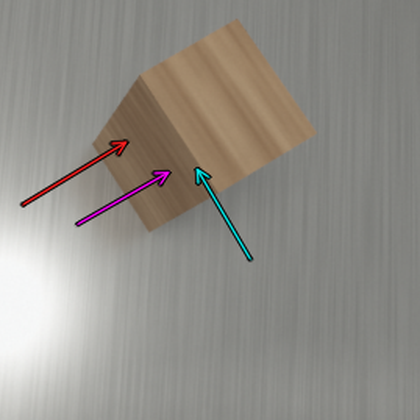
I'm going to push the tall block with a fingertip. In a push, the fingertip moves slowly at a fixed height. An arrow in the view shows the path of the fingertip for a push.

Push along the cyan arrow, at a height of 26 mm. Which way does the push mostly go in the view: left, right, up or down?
up

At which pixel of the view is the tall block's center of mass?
(187, 139)

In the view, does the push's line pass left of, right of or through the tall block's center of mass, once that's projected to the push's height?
Through it

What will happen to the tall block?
It slides along with almost no turn.
